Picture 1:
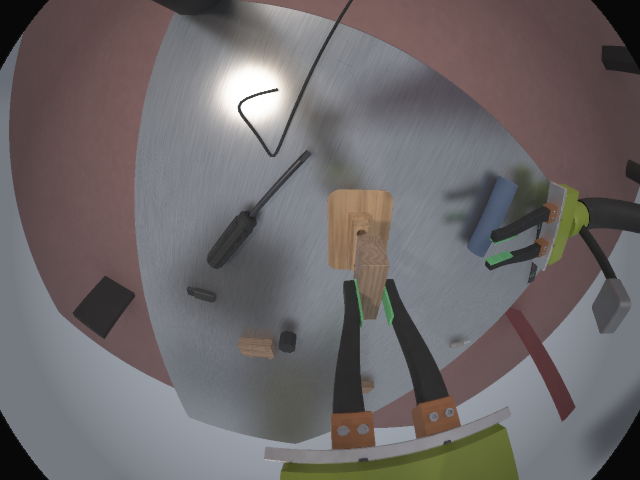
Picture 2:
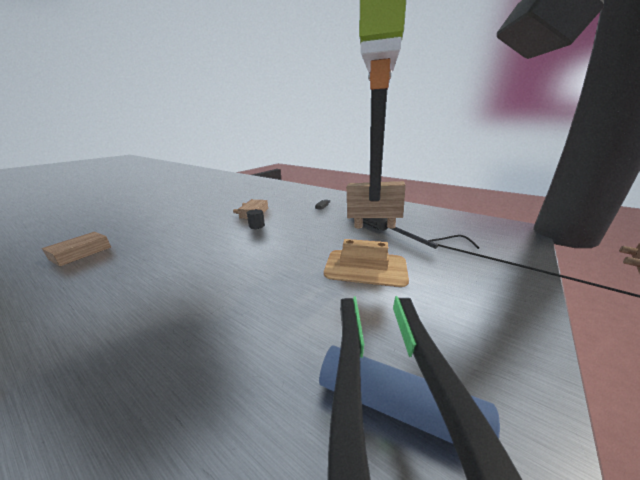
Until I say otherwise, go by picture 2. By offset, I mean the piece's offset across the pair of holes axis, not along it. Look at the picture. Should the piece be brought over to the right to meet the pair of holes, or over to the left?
left
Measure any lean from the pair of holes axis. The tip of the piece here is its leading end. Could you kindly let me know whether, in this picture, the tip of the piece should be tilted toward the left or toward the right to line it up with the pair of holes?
The tip should be tilted toward the left.
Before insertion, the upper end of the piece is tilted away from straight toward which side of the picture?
Left
